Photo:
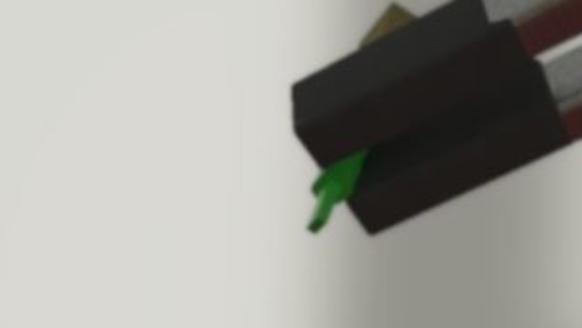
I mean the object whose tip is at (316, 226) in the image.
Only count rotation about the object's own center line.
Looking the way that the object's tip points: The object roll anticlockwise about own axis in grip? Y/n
no
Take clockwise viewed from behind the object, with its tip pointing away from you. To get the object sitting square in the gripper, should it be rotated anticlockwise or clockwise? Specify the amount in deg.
32° anticlockwise
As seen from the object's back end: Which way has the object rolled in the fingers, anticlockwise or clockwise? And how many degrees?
32° clockwise
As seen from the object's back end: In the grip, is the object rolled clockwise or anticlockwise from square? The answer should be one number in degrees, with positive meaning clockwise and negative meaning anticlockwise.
32
